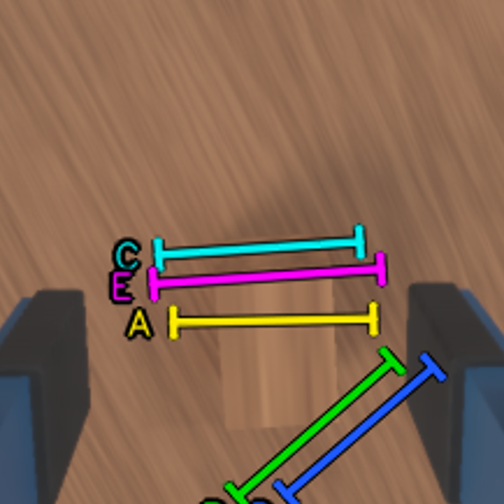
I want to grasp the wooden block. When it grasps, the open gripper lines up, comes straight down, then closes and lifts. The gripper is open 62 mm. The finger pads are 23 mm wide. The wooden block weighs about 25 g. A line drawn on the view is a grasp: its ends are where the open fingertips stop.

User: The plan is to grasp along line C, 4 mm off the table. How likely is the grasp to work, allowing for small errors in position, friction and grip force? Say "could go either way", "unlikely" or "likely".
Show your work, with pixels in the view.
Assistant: Open fingertips: [158, 254] and [359, 241]
Way in: clear.
The fingers overlap it by 23 mm from their tips.
Width at the pads: 32 mm
Once gripped, the pads press on it head-on.
Weight: about 25 g
Center of mass: [275, 327], 20 mm horizontally from the middle of where it's gripped
The pads can hold that.
Answer: likely
